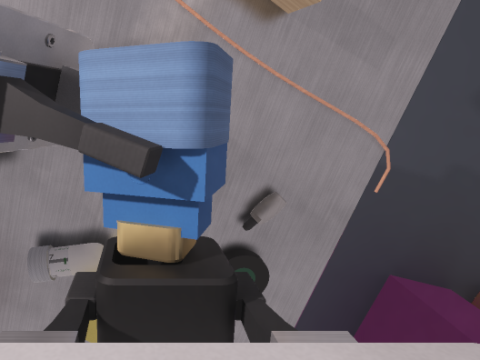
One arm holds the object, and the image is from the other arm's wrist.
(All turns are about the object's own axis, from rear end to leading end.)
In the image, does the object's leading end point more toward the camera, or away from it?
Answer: Away
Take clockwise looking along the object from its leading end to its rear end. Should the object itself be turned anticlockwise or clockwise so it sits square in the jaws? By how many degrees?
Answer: 0°
